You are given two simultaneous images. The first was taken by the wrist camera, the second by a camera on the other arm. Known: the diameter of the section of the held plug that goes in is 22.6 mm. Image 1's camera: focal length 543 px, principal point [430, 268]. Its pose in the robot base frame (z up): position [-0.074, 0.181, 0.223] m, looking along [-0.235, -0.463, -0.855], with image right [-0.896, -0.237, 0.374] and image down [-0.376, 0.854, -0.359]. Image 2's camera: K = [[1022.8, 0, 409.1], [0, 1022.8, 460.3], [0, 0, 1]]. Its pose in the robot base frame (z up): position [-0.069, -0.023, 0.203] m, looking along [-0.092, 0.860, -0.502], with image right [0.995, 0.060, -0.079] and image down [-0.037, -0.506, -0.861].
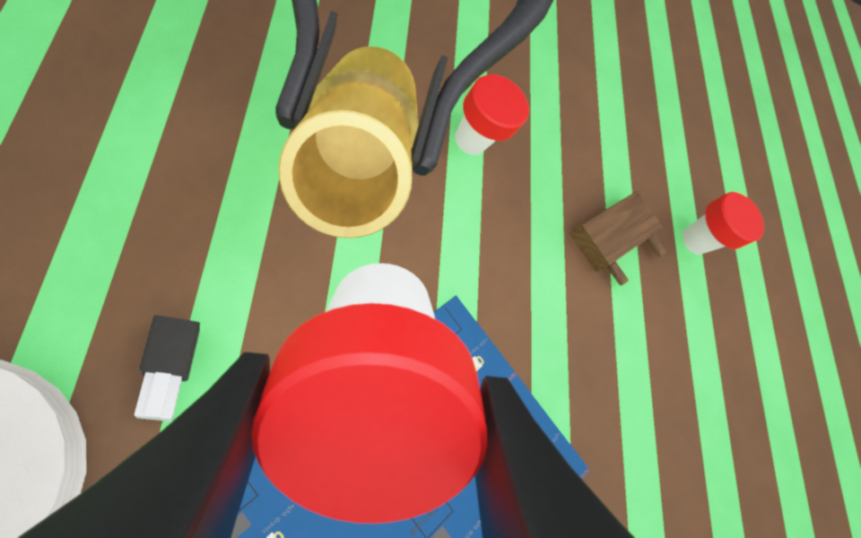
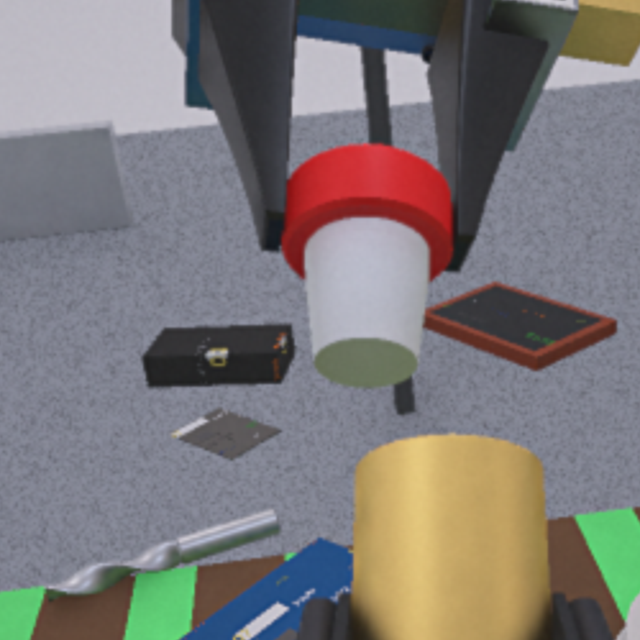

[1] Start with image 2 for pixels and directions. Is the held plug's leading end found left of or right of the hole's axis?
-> Left

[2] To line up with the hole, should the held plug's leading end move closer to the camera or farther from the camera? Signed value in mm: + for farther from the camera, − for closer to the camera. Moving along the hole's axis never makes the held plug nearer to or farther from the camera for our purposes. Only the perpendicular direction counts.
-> -13.3

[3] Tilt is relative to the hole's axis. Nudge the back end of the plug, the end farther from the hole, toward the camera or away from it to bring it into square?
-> Toward the camera

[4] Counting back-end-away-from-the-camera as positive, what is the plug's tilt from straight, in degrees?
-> 2 degrees

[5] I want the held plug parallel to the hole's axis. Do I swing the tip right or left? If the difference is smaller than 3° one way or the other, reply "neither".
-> neither
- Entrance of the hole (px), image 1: [345, 178]
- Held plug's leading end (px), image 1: [381, 305]
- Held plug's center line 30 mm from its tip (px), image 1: [373, 418]
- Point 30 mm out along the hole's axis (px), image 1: [328, 233]
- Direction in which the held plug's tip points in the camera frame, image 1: [-0.04, -0.48, 0.87]
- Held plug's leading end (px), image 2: [366, 363]
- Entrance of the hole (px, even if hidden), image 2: [448, 470]
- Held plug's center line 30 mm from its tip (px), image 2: [367, 224]
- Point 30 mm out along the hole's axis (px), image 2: [446, 303]
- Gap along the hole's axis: 25.6 mm
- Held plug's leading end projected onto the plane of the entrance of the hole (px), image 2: [363, 500]
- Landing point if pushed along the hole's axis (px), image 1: [386, 249]

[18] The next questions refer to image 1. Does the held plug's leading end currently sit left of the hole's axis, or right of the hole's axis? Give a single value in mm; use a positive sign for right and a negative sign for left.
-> 11.7

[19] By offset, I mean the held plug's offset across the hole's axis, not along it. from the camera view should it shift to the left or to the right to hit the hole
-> to the left
